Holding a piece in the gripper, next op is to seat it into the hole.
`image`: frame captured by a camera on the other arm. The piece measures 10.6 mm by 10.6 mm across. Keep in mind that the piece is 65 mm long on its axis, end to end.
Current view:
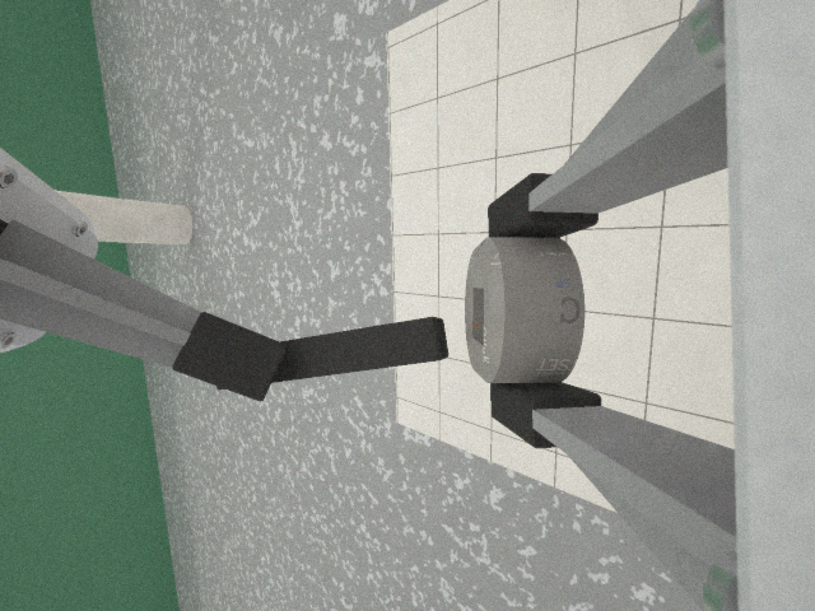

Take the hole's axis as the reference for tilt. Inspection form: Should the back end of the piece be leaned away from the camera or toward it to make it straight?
The back end should be leaned 17° toward the camera.

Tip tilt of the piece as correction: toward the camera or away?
As correction, the tip should be tilted 17° away from the camera.

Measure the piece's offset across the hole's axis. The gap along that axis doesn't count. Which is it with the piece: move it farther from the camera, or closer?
Move it closer to the camera, 12.5 mm.

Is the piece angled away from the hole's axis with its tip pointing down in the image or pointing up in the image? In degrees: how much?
Up, 9°

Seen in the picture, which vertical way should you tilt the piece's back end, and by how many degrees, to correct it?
Up, 9°

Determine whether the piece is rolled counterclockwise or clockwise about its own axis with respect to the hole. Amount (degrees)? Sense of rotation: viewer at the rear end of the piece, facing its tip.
Counterclockwise, 9°
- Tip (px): [442, 337]
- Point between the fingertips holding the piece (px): [276, 372]
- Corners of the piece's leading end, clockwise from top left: [436, 319], [443, 320], [448, 355], [442, 357]
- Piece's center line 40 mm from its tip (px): [301, 358]
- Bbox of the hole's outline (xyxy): [472, 287, 484, 345]
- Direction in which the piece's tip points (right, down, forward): [0.95, -0.17, -0.27]
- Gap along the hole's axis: 0.0063 m
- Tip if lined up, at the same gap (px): [449, 314]
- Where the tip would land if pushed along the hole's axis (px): [467, 337]
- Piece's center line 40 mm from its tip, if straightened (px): [281, 337]
